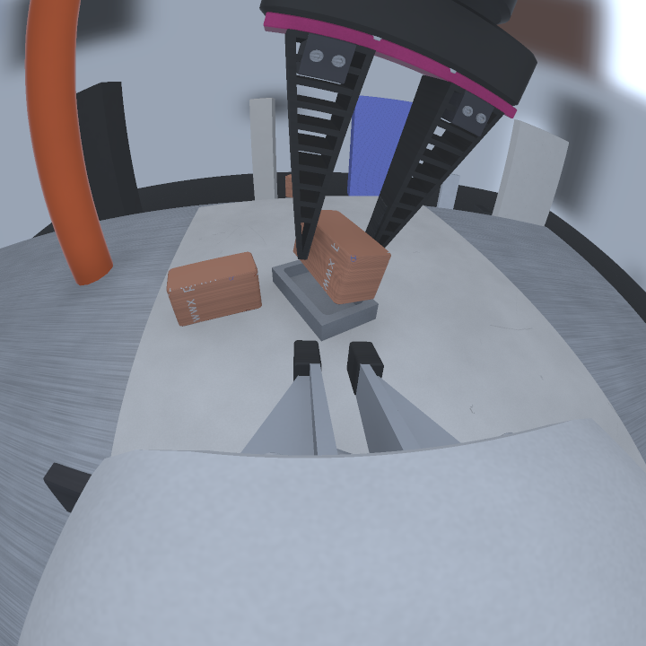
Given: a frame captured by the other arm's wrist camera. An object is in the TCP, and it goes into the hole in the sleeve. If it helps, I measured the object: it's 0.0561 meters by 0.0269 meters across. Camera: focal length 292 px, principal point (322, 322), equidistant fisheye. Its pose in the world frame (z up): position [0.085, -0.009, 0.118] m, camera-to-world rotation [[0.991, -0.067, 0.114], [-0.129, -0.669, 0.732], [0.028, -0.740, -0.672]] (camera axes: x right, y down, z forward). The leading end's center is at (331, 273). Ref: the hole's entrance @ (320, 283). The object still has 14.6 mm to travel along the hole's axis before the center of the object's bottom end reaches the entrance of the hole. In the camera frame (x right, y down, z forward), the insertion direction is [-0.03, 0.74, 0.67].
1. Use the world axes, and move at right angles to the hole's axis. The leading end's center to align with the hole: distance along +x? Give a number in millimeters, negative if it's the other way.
-4.3
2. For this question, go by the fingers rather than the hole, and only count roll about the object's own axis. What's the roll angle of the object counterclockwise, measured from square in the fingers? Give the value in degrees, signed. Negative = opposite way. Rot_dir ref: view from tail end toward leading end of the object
18
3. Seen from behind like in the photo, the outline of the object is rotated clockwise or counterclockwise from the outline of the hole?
clockwise
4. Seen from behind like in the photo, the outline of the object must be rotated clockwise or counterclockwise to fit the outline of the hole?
counterclockwise
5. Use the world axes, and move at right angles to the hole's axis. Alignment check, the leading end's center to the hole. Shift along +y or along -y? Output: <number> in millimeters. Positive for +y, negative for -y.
10.4
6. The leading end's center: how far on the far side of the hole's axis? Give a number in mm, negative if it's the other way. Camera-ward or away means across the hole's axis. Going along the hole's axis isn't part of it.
-9.6
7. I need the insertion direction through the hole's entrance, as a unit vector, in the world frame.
[0.00, 0.00, -1.00]
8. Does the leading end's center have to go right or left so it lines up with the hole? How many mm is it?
5.9 mm left
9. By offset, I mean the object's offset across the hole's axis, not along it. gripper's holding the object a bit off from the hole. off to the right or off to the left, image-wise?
to the right
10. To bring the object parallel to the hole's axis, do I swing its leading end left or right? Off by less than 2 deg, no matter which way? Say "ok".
right
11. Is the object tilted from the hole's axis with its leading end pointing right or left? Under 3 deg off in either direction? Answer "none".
left
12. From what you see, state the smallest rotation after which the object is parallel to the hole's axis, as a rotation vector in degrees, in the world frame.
[-1, -11, 0]
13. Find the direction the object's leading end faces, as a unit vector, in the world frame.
[-0.20, 0.01, -0.98]
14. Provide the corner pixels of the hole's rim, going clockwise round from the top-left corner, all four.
(282, 268), (317, 258), (365, 301), (325, 316)
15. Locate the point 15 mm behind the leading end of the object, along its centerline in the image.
(337, 250)
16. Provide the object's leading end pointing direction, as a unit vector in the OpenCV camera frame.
[-0.22, 0.73, 0.64]
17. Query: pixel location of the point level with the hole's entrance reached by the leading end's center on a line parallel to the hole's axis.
(330, 293)
